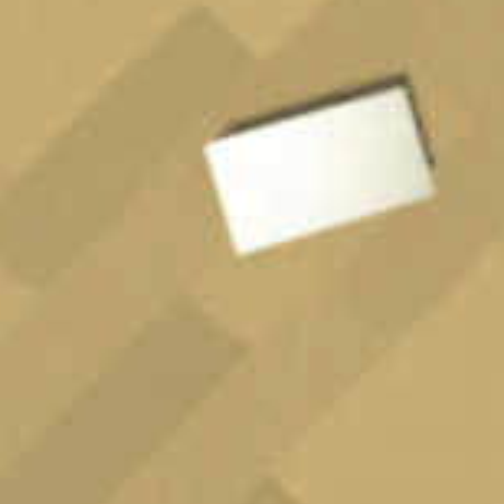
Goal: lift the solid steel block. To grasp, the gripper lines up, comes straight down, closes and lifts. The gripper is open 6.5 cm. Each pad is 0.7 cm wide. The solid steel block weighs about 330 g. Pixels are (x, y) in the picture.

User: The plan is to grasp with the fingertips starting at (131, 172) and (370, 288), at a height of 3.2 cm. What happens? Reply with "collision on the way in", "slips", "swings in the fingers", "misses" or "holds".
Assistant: misses
